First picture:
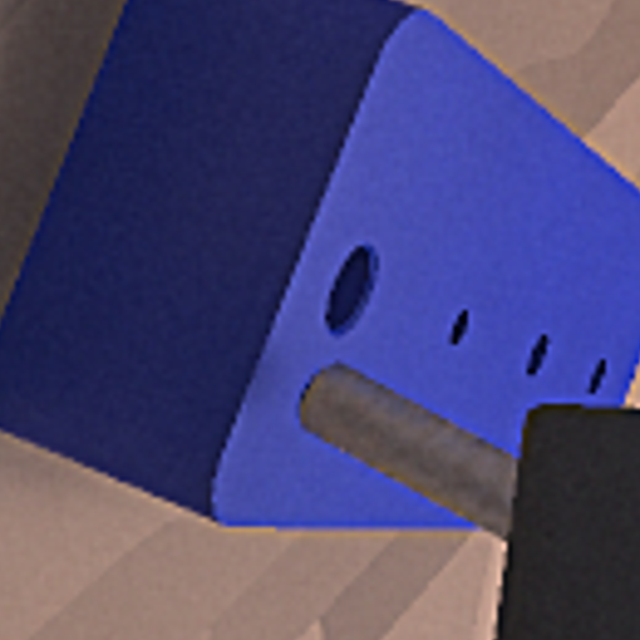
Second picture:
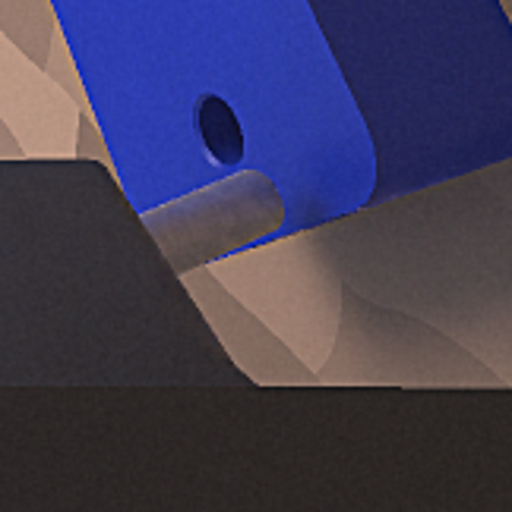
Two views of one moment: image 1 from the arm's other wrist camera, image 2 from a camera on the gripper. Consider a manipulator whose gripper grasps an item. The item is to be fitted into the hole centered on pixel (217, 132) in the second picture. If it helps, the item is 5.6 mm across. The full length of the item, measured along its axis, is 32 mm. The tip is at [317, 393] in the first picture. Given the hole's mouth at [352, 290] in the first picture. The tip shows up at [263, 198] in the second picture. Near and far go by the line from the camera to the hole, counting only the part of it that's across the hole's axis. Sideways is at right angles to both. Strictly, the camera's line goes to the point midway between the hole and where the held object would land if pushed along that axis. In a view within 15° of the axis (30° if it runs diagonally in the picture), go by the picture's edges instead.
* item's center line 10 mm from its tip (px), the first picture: [428, 454]
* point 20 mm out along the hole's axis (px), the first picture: [584, 382]
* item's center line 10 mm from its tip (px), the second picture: [180, 235]
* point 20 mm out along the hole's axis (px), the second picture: [39, 182]
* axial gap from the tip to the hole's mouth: 3.6 mm
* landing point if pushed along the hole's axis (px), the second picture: [295, 187]
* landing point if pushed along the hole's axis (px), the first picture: [274, 375]
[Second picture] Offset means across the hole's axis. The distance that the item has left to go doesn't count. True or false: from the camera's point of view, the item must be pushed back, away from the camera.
True
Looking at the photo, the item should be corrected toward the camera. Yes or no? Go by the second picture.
No
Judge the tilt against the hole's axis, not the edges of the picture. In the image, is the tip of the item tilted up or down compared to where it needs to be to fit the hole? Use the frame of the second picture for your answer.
up
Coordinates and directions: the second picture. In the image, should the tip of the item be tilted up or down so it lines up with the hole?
down
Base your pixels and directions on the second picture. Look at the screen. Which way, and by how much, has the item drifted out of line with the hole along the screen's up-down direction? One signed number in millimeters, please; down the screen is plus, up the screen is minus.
+6.8 mm
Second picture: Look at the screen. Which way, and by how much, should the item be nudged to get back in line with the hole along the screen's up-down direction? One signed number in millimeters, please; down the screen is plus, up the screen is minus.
-6.8 mm
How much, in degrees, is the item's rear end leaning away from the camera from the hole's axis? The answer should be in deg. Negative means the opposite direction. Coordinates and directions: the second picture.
-6
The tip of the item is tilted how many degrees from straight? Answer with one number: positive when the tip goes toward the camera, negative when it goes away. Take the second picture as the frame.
-6°
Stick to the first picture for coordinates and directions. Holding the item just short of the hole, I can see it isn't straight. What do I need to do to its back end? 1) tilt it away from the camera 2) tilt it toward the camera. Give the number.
1
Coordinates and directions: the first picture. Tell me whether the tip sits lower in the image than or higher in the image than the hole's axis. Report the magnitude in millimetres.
8.2 mm lower
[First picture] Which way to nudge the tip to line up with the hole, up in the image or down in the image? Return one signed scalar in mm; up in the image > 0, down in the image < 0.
8.2
